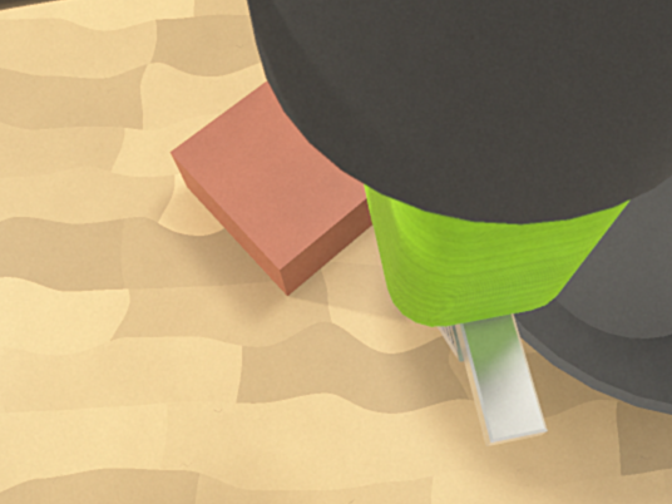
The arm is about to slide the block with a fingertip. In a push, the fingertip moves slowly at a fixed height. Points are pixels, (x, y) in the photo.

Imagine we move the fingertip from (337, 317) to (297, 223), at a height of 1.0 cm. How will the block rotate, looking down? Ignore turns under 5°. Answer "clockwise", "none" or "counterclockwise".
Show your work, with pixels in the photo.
In the photo, it goes mostly up.
The center of mass is at (283, 182). Projected to the push's height, it's at (284, 189).
The push's line passes through the center of mass.
Pushing up, through the center of mass, slides it with almost no turn.
Answer: none
